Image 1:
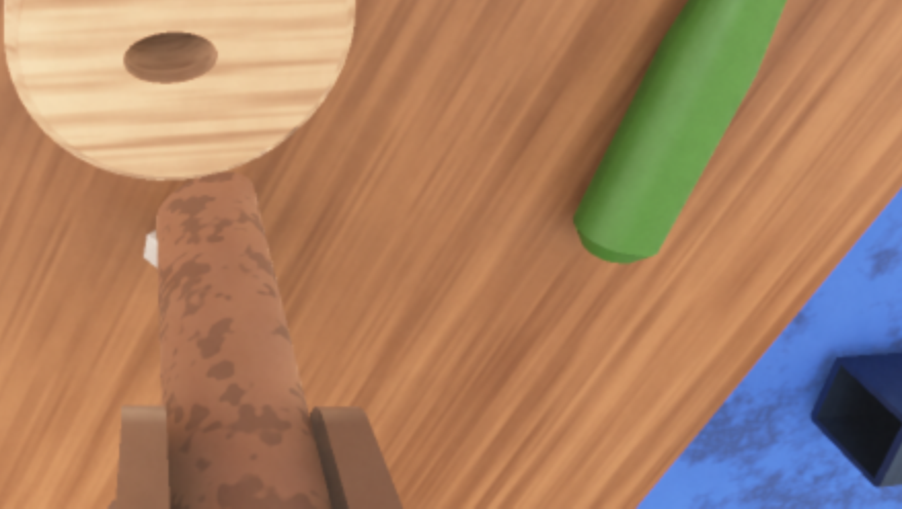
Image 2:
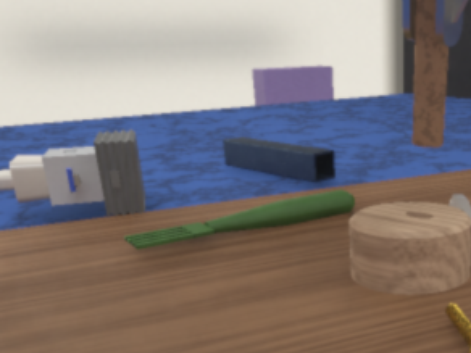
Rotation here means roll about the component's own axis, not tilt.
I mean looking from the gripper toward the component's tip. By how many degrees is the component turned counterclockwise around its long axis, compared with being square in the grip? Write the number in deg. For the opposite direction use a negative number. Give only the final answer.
29
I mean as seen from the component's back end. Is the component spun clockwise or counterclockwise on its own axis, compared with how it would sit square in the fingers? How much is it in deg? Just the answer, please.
29° counterclockwise
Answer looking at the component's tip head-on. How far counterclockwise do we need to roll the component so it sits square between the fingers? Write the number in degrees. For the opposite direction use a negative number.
29
